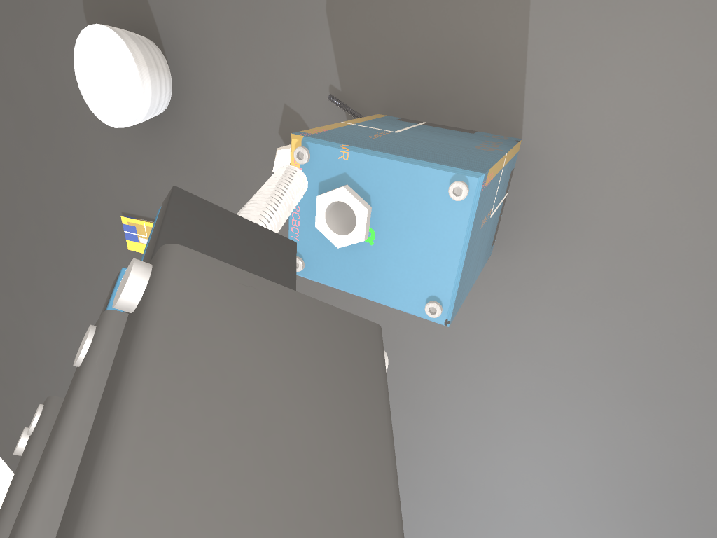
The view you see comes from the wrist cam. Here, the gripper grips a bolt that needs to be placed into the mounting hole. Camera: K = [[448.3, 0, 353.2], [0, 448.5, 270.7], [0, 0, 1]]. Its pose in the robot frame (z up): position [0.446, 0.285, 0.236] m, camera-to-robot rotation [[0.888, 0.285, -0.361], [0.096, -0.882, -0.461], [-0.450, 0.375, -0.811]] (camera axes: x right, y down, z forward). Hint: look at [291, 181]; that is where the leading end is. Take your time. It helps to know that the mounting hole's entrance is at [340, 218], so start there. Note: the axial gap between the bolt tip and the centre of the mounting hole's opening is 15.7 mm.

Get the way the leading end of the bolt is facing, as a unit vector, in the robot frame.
[-0.29, 0.11, -0.95]

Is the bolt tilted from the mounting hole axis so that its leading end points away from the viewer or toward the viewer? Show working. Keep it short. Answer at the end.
Leading end at [291, 181]
20 mm back along its center line: [266, 212]
If it were straight, that would be at [244, 199]
The difference has a component of 11.4 px toward the viewer
At about 3.14 px/mm, that's 11.4 / 3.14 = 3.6 mm
Its back end leans asin(3.6 / 20) = 10° that way, so its leading end points away from the viewer
So: Away

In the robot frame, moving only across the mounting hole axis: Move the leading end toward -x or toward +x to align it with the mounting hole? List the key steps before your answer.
Move toward the bottom of the picture ≈ 15.7 mm, along [0.57, -0.82, 0.00]
Move away from the viewer ≈ 0.9 mm, along [-0.82, -0.57, 0.00]
x: 15.7 × 0.57 + 0.9 × -0.82 = 8.2 mm
So: +x

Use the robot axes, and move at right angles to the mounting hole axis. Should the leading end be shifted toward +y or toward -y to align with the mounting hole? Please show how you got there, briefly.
Move toward the bottom of the picture ≈ 15.7 mm, along [0.57, -0.82, 0.00]
Move away from the viewer ≈ 0.9 mm, along [-0.82, -0.57, 0.00]
y: 15.7 × -0.82 + 0.9 × -0.57 = -13.4 mm
So: -y

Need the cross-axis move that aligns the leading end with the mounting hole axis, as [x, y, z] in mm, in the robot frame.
[8.2, -13.4, 0.0]

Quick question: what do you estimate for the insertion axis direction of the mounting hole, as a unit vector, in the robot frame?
[0.00, 0.00, -1.00]

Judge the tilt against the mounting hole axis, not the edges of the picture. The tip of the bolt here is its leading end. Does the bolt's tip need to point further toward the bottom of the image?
Yes

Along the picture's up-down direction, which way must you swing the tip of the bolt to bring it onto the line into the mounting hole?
Downward
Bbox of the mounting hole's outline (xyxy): [325, 201, 356, 235]
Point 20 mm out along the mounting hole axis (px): [305, 238]
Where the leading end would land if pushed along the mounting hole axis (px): [320, 170]
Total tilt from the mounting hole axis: 18°
